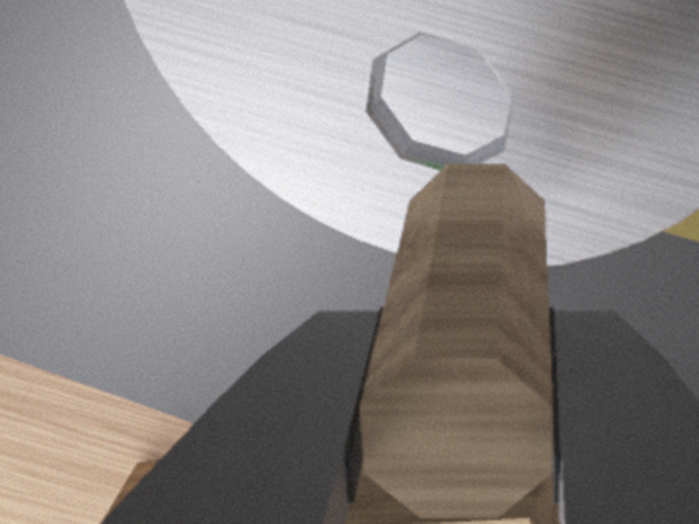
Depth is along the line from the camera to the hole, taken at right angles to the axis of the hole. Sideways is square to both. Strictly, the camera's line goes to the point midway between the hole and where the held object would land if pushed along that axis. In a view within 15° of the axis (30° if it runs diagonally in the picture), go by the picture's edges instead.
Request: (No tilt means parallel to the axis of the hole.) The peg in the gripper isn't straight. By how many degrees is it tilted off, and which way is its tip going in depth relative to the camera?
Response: 13°, tip away from the camera

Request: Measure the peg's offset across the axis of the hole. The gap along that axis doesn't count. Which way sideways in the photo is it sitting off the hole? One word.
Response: right

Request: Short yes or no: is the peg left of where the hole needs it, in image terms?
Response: No

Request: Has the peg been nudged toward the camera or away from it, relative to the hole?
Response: Away from it

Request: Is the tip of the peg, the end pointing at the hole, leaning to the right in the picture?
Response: No

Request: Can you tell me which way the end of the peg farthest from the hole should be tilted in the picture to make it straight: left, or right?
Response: Left

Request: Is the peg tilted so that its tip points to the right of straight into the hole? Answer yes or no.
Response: no
